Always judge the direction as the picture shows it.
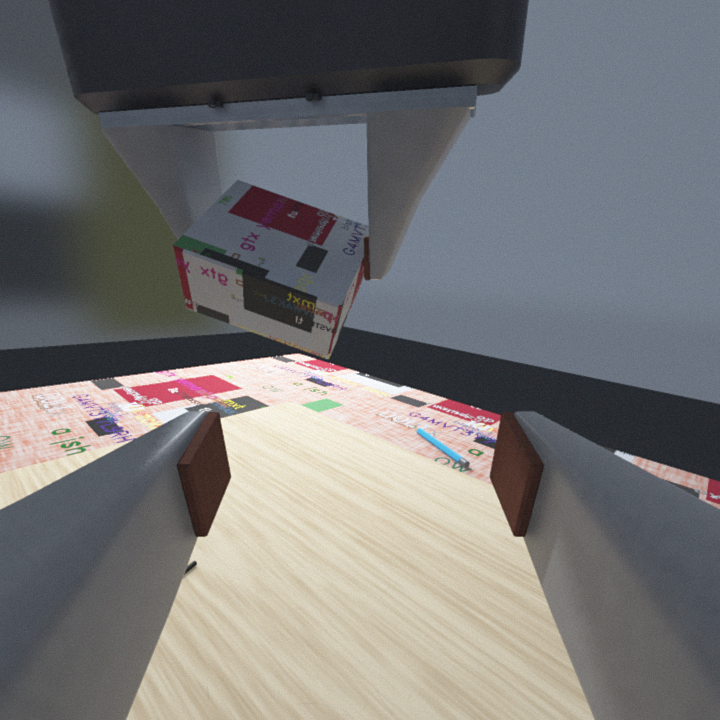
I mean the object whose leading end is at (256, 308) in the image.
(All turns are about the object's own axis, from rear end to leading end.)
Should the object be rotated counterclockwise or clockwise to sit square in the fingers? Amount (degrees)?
19 degrees counterclockwise
